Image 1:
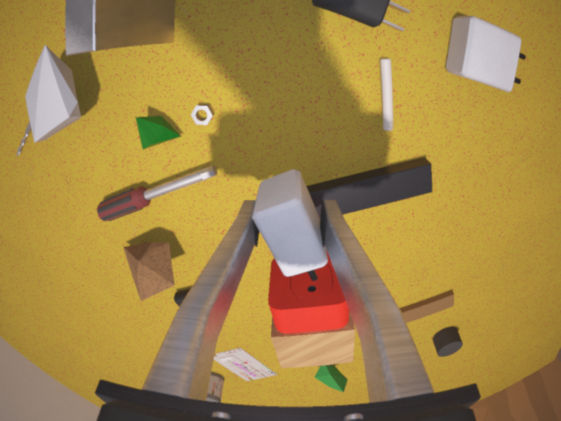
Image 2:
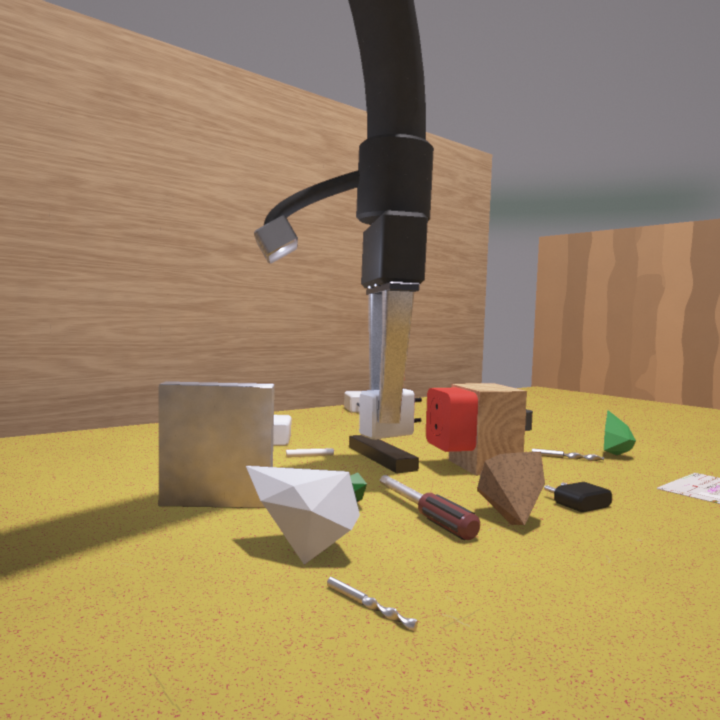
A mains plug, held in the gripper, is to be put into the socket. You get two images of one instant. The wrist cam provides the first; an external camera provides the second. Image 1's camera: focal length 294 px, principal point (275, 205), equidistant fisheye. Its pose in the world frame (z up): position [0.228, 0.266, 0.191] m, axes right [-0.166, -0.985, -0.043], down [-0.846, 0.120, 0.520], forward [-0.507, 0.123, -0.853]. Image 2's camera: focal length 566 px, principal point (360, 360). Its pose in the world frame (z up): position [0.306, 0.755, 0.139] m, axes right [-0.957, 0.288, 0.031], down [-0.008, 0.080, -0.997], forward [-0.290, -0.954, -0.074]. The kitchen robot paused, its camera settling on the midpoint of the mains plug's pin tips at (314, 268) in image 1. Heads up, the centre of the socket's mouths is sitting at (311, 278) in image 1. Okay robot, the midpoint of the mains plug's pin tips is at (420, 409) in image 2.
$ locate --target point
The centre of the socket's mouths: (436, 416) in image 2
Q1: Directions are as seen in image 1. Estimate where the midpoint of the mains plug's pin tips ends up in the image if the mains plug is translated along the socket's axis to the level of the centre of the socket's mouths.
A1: (315, 284)

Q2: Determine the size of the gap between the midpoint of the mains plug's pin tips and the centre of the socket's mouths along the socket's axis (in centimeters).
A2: 1.48

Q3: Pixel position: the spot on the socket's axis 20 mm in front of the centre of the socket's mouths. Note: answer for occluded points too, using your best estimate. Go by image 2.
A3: (416, 417)

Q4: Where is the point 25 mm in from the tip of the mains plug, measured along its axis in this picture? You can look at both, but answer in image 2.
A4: (398, 412)

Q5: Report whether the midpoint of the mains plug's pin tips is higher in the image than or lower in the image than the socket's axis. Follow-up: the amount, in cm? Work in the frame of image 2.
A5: 0.65 cm higher

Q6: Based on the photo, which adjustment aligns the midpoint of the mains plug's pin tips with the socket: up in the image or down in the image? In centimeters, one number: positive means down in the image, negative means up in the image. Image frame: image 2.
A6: 0.65

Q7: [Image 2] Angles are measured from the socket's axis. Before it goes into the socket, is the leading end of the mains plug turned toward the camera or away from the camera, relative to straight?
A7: away

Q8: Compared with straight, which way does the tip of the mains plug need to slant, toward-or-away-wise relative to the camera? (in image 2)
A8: Toward the camera

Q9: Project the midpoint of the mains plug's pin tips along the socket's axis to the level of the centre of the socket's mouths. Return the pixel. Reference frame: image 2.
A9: (435, 409)

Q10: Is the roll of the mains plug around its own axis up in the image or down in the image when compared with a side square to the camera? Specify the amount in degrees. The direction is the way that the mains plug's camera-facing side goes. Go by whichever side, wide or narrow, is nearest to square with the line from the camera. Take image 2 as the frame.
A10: 12.0° down

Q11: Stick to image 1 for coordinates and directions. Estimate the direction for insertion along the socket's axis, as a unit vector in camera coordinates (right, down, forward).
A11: [0.17, 0.85, 0.51]

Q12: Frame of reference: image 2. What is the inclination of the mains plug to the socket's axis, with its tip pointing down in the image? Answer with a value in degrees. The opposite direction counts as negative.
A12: -3.6

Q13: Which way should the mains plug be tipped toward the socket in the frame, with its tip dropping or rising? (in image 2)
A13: dropping

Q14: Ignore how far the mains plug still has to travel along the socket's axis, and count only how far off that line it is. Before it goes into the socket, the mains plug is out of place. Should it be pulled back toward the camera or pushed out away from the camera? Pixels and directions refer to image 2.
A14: Pulled back

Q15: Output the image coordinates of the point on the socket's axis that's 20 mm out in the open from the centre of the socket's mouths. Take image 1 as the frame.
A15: (308, 256)

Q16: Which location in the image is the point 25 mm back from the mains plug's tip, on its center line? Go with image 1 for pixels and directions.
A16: (300, 239)
